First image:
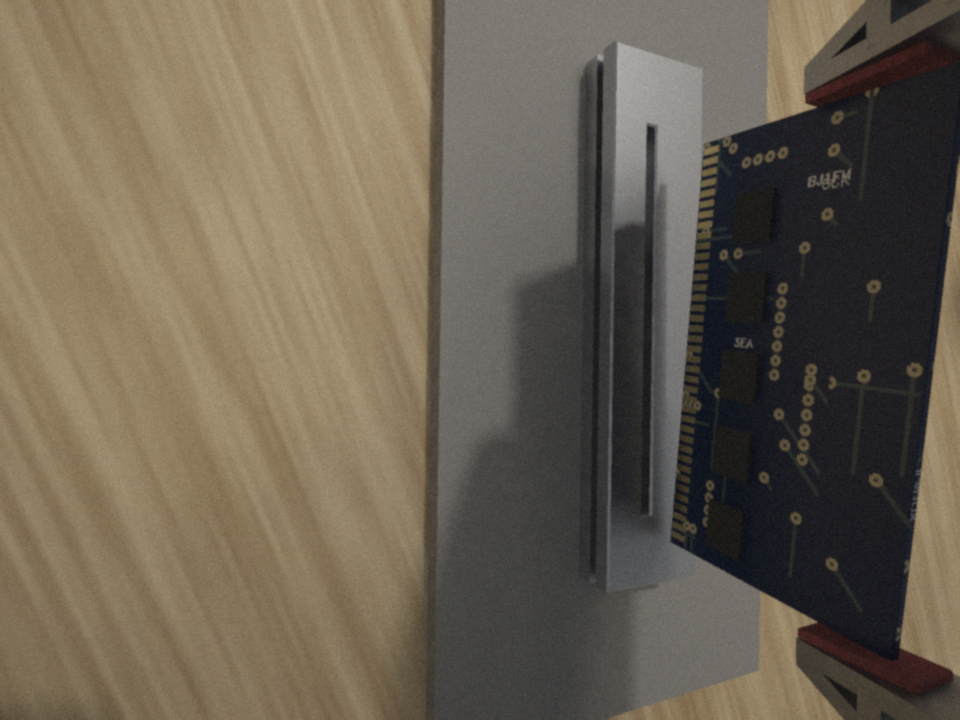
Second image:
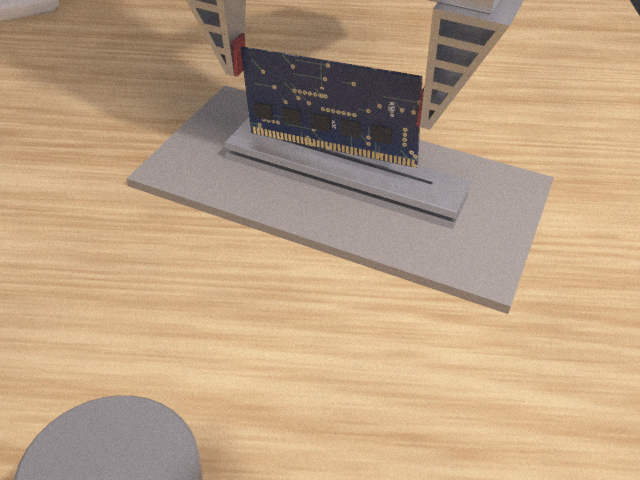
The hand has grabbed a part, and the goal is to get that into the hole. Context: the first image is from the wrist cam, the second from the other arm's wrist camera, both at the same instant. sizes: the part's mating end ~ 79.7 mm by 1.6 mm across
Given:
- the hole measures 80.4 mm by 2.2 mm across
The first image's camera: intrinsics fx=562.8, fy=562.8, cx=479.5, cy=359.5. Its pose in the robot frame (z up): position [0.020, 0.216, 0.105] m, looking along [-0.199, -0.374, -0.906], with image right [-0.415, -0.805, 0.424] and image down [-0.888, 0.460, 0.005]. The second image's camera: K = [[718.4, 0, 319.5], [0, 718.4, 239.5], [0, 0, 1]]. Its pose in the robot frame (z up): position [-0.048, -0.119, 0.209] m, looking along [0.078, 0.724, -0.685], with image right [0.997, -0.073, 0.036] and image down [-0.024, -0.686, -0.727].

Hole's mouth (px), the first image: (649, 320)
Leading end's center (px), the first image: (688, 348)
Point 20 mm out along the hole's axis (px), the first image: (729, 313)
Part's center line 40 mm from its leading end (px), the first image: (908, 372)
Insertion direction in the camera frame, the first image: [-0.42, -0.01, 0.91]
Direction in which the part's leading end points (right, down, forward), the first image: [-0.41, -0.10, 0.91]
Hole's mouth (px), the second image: (346, 157)
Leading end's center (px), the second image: (331, 149)
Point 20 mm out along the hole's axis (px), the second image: (349, 120)
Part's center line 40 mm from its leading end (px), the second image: (327, 66)
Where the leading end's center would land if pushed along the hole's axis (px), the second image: (330, 160)
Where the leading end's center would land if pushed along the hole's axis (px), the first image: (667, 349)
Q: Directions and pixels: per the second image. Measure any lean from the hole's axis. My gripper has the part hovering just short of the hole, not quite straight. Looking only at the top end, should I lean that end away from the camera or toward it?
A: Toward the camera.
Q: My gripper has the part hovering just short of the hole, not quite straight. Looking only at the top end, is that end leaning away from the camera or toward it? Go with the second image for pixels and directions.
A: Away from the camera.
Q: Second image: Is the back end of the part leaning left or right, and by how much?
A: Left, 5°
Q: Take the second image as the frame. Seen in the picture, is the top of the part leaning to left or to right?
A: left
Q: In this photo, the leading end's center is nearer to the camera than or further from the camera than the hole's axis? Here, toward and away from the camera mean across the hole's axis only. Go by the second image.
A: Nearer
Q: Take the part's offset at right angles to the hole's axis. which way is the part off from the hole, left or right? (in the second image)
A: left
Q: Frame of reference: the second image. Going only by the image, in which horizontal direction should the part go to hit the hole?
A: Rightward
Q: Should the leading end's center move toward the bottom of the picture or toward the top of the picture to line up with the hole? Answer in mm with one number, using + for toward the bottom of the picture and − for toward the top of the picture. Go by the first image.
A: -6.2
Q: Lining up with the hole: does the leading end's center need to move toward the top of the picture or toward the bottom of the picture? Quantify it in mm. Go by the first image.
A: Up, 6.2 mm
